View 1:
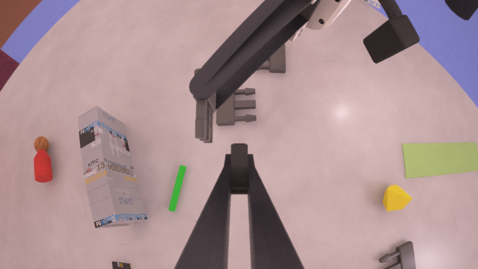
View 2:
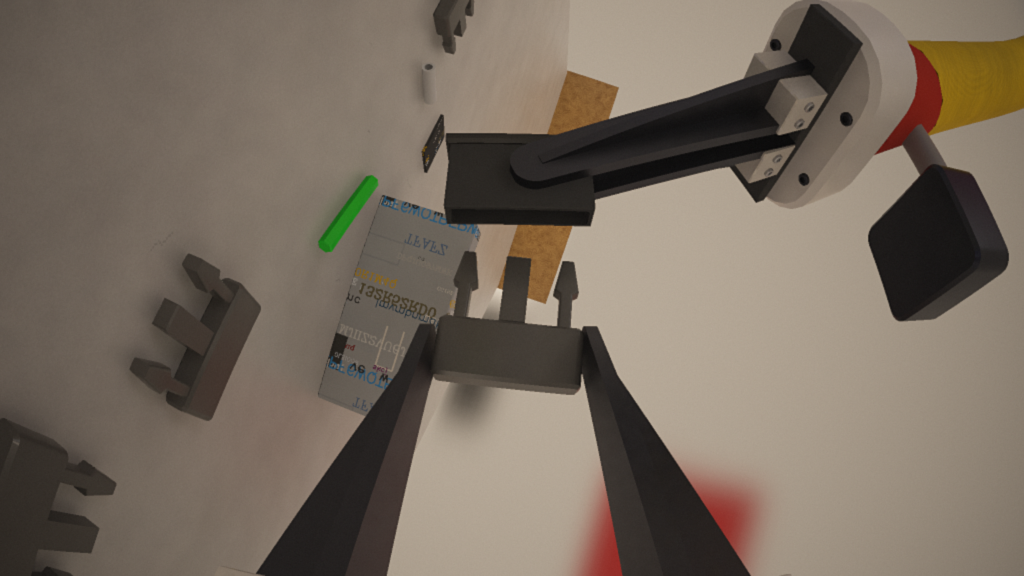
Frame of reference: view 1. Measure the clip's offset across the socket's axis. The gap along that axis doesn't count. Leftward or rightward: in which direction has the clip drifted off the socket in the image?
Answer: Leftward

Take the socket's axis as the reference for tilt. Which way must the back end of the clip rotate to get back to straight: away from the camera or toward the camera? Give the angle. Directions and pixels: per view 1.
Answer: Toward the camera, 5°

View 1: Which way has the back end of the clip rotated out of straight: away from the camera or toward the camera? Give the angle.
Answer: Away from the camera, 5°
